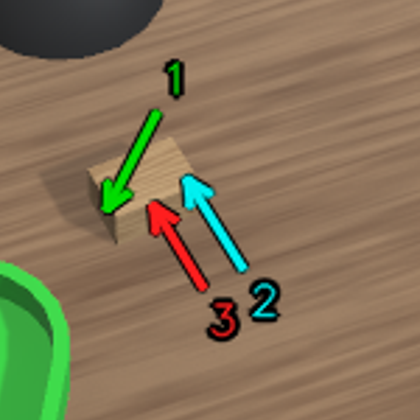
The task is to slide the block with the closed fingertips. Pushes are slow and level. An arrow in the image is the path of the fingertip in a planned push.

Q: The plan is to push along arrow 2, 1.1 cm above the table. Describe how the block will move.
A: It slides, and turns counterclockwise by about 45° (seen from above).
